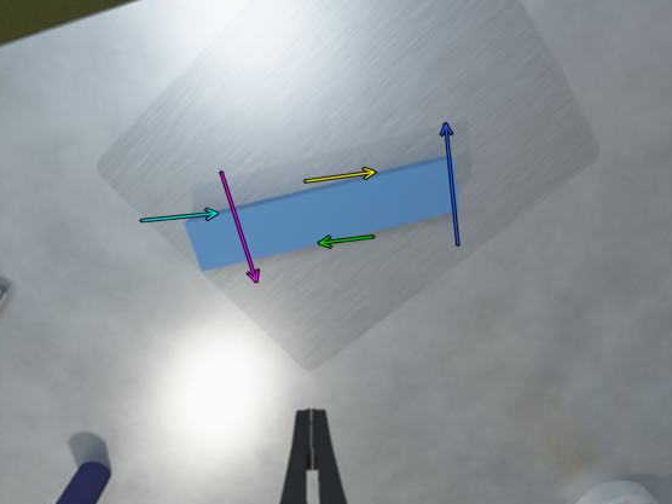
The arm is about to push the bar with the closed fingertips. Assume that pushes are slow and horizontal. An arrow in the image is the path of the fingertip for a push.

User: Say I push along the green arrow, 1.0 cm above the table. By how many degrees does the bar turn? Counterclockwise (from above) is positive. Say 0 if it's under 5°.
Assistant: 0
